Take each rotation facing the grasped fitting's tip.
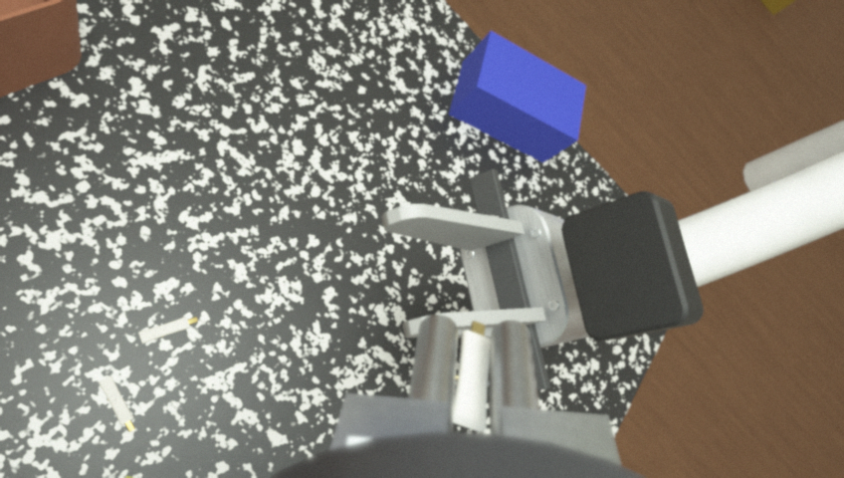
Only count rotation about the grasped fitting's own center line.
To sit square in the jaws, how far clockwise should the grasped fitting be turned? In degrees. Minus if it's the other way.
17

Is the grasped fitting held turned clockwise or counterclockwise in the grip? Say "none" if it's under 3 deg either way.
counterclockwise
